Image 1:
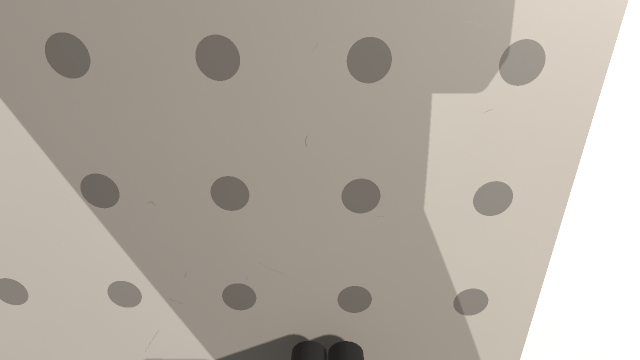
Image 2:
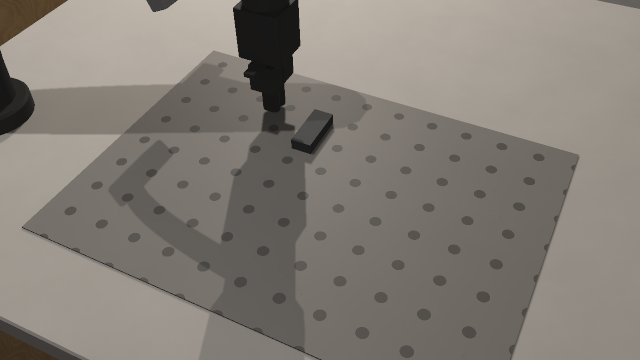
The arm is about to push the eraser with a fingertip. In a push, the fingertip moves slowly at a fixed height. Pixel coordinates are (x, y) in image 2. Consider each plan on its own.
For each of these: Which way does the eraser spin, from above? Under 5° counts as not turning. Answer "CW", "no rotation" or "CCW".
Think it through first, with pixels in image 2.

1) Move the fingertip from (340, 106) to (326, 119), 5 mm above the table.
Center of mass: (312, 131)
The line of the push goes through the center of mass.
That leaves almost no lever to turn it.
Answer: no rotation

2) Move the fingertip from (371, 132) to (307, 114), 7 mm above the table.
Center of mass: (312, 131)
Looking along the push, its line passes 23 mm right of the center of mass.
Pushing on the right turns it counterclockwise.
Answer: CCW

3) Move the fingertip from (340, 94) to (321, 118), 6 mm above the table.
Center of mass: (312, 131)
The line of the push goes through the center of mass.
That leaves almost no lever to turn it.
Answer: no rotation
